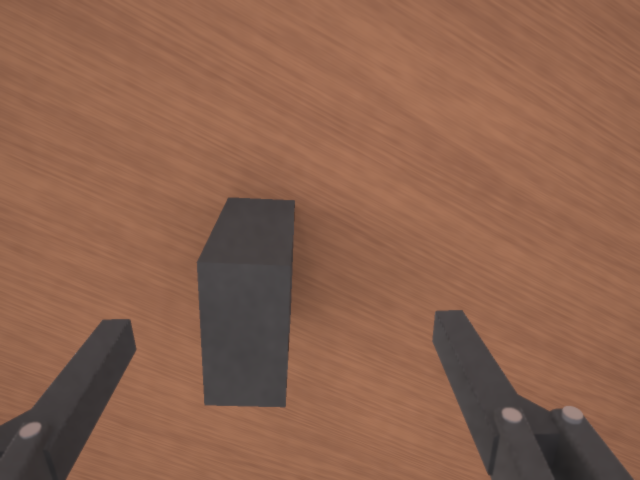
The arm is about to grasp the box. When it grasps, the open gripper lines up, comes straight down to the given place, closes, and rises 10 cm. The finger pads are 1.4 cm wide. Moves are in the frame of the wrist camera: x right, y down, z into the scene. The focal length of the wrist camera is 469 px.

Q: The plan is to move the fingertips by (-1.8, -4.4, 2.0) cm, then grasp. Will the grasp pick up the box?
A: No

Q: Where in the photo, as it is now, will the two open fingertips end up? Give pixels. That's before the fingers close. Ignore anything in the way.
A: (107, 213) and (375, 207)

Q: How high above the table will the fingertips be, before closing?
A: 5.4 cm
